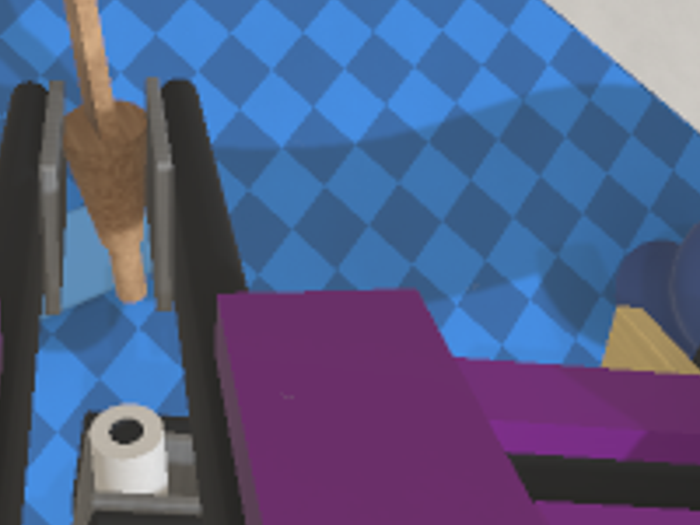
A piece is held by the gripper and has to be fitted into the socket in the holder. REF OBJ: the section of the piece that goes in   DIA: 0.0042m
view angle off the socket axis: 48°

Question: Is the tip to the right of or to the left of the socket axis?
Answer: right

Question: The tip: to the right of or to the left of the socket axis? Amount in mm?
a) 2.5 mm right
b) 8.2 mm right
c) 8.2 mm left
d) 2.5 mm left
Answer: a

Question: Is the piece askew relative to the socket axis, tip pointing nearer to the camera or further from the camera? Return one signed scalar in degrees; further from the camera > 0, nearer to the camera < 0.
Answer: 5

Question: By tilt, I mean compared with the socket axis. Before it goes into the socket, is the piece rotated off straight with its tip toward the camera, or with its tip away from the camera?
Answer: It's rotated with its tip away from the camera.

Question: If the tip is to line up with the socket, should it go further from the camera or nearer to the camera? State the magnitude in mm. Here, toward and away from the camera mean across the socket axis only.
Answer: 6.2 mm nearer
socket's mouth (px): (126, 430)
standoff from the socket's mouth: 17.4 mm
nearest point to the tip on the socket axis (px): (116, 323)
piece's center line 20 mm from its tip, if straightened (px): (120, 164)
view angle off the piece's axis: 49°
